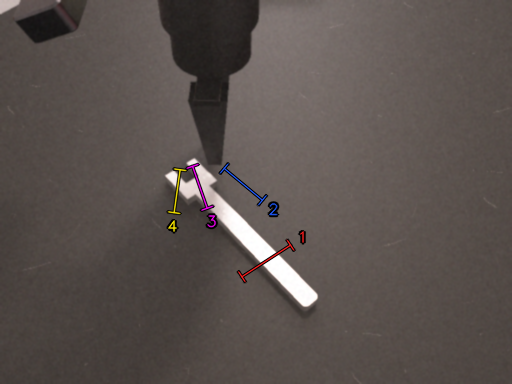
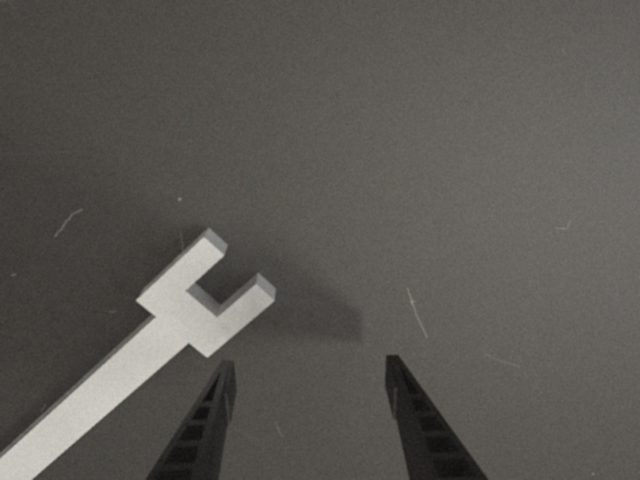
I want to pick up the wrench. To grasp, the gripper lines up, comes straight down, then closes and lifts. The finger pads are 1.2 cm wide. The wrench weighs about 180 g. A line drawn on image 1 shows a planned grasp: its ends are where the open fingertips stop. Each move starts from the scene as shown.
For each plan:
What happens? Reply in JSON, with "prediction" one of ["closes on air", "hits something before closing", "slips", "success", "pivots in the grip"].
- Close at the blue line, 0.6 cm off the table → {"prediction": "closes on air"}
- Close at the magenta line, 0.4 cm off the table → {"prediction": "hits something before closing"}
